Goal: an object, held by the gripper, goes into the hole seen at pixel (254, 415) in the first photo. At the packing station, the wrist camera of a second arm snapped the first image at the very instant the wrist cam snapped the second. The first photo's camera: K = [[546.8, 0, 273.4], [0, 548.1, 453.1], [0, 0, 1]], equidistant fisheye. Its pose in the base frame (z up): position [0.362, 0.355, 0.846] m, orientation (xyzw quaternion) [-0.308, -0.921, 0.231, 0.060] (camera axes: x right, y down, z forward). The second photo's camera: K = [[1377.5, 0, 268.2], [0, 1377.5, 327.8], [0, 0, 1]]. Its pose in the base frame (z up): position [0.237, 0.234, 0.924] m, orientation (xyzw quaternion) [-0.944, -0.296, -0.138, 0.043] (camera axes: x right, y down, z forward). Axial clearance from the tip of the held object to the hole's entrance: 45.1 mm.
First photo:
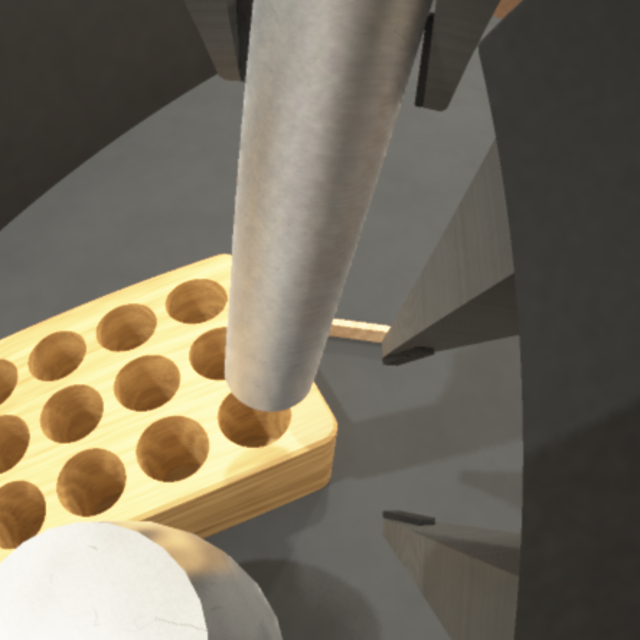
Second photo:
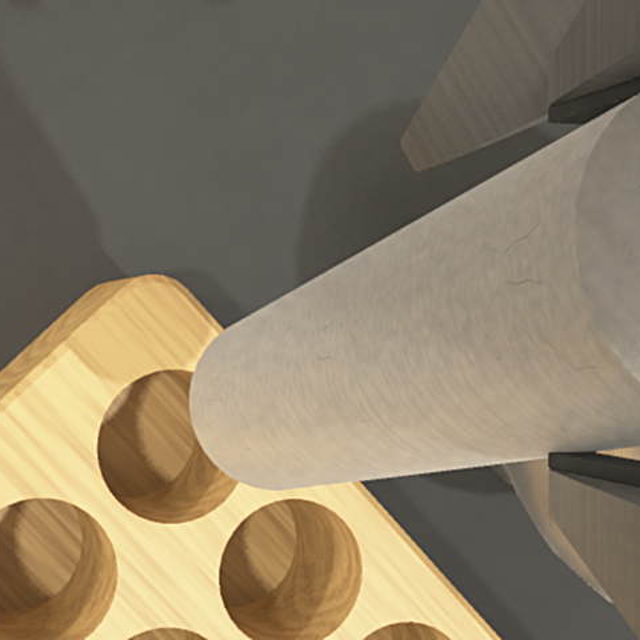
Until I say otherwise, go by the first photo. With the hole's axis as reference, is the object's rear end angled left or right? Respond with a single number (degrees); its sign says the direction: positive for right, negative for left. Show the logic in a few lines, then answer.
Tip at (269,372)
50 mm back along its center line: (288,271)
If it were straight, that would be at (262,263)
The difference has a component of 25.0 px right
At about 3.75 px/mm, that's 25.0 / 3.75 = 6.7 mm
Its rear end leans asin(6.7 / 50) = 8° that way, so its tip points left
Answer: 8
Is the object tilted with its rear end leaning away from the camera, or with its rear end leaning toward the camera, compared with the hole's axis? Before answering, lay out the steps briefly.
If it were straight, the object would be seen about 36° from end-on
It's seen about 33° from end-on
Its rear end leans 36 - 33 = 3° toward the camera, so its tip points away from the camera
Answer: Toward
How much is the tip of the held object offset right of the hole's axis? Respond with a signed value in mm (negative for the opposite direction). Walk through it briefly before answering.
Tip at (269,372), hole at (254,415)
Gap along the axis ≈ 45.1 mm
Pushed straight in, it lands at (273,437)
Its miss has a component of 17.2 px right
Scale that way ≈ 2.4 px/mm
Offset = 17.2 / 2.4 = 7.2 mm
Answer: 7.2
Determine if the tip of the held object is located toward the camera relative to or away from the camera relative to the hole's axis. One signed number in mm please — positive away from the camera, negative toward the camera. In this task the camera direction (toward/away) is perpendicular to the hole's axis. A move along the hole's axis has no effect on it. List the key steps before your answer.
The first photo: tip at (269,372), hole at (254,415)
The second photo: tip at (274,402), hole at (173,446)
Let g be the gap along the axis, d the offset away from the first photo's camera, and s the offset to the right in the first photo
s ≈ 7.2 mm
In the first photo it looks 13.8 mm out along the axis: 0.53 g + 0.85 d - 0.02 s = 13.8
In the second photo it looks 13.7 mm out along the axis: 0.24 g - 0.69 d - 0.69 s = 13.7
Solving: g = 44.7 mm, d = -11.5 mm
Answer: -11.5
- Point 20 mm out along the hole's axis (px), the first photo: (251,388)
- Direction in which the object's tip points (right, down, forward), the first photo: [-0.11, 0.41, 0.90]
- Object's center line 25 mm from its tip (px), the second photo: (321,386)
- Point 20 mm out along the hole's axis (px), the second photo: (196,455)
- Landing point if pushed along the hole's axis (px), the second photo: (210,390)
